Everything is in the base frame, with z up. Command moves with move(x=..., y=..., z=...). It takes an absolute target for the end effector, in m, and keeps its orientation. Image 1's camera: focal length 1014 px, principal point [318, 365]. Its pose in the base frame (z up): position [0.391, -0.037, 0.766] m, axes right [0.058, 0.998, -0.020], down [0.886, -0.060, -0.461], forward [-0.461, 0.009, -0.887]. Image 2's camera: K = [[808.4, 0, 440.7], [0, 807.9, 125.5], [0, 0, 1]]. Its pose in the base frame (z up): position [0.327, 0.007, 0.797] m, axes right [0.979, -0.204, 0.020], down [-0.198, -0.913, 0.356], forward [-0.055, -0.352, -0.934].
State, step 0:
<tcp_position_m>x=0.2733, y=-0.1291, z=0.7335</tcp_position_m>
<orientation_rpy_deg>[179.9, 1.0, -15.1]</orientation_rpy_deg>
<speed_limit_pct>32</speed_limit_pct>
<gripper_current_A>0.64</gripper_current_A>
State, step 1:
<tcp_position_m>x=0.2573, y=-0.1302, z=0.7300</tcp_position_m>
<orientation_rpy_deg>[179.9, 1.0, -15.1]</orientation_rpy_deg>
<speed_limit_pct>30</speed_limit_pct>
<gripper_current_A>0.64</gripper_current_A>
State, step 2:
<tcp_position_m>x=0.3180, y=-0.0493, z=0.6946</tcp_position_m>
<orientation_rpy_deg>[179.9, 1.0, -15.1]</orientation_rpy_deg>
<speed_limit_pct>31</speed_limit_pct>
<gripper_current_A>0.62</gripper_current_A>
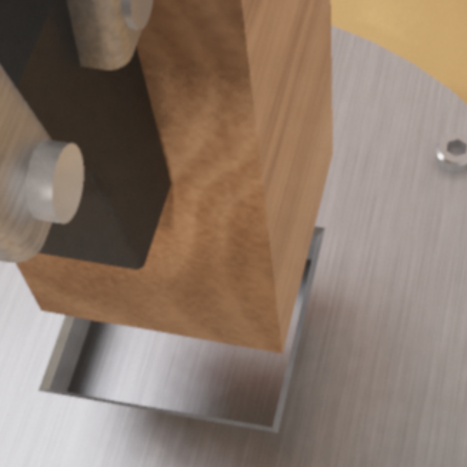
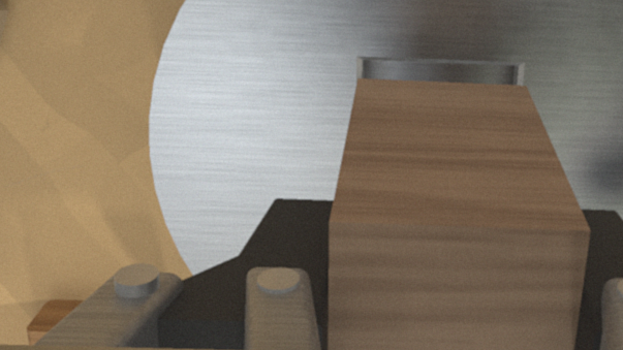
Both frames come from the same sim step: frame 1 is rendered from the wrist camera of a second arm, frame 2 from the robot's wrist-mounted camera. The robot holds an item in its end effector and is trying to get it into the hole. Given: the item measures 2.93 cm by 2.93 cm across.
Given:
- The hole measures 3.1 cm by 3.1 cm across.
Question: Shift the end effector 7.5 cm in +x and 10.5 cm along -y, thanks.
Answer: move(x=0.3930, y=-0.1543, z=0.6946)

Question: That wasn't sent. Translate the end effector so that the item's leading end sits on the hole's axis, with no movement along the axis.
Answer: move(x=0.3175, y=-0.0525, z=0.6946)
